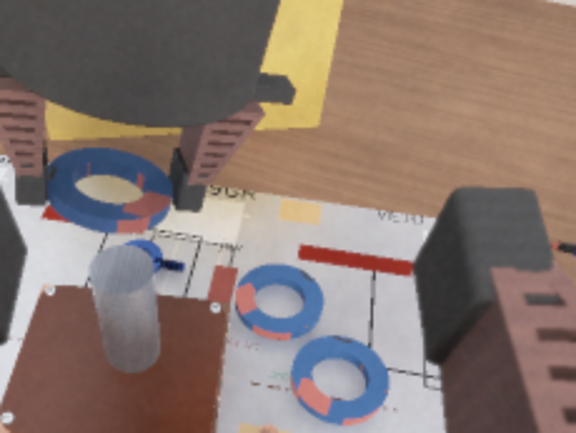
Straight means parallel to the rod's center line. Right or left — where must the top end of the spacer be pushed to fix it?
It must be pushed to the left.
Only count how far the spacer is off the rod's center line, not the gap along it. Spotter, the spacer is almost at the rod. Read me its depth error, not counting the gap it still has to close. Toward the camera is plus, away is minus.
-10 mm
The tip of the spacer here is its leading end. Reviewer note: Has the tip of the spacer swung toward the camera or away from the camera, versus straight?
The tip has swung 7° toward the camera.
